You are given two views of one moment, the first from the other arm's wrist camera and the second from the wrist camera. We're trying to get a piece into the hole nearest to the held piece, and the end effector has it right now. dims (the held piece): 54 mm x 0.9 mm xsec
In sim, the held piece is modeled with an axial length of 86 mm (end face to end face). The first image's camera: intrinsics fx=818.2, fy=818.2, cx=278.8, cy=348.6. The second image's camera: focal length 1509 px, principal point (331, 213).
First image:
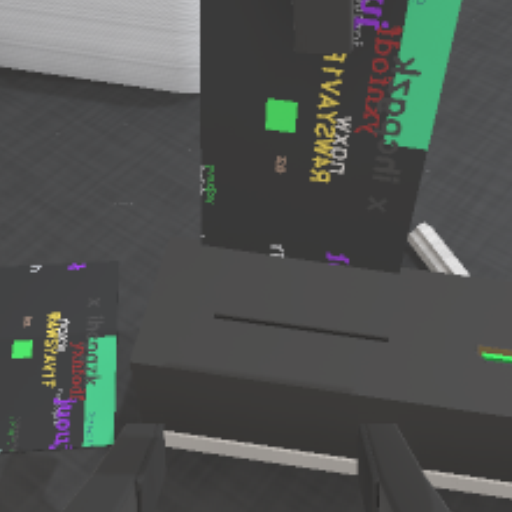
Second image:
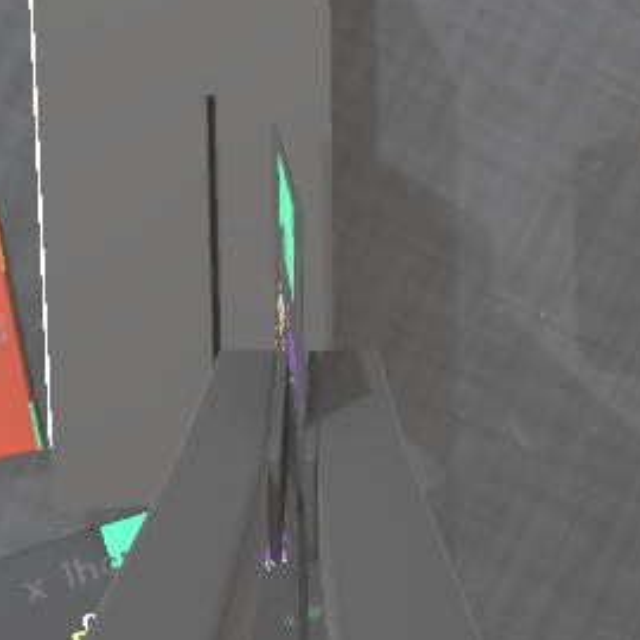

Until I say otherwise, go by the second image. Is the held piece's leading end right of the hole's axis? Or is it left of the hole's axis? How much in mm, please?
5.5 mm right

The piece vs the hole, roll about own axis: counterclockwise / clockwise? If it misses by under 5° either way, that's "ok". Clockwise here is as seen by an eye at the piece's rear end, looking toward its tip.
ok

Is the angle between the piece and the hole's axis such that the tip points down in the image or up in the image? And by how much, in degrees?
1° down

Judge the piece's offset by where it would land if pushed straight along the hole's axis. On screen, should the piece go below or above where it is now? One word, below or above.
above

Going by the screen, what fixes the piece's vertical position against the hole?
Bring it higher

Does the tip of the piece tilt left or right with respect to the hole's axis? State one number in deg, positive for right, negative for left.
+7
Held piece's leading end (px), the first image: (299, 258)
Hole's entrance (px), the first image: (299, 327)
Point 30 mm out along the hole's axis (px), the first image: (304, 262)
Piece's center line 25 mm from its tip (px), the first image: (308, 181)
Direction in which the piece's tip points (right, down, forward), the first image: [-0.06, 0.68, 0.73]
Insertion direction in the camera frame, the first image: [-0.03, 0.59, 0.81]
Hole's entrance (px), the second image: (215, 246)
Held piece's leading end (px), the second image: (277, 293)
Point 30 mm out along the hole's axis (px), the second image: (236, 280)
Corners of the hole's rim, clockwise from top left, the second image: (207, 102), (215, 102), (222, 385), (214, 385)
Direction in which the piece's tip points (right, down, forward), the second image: [-0.06, -0.15, 0.99]
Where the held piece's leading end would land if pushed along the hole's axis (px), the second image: (245, 249)
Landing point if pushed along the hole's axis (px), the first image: (294, 341)

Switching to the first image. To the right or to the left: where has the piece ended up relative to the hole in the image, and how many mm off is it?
To the left, 1.4 mm
